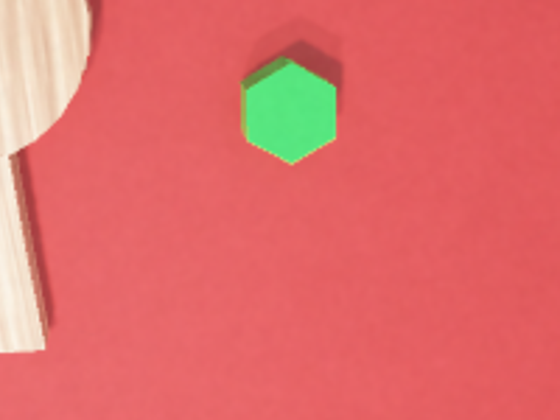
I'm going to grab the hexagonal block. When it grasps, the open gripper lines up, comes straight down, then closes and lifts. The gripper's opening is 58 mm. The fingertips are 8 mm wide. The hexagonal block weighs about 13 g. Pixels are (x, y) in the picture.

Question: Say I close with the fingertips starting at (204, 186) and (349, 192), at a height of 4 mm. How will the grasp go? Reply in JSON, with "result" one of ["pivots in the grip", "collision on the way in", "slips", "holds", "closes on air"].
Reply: {"result": "closes on air"}
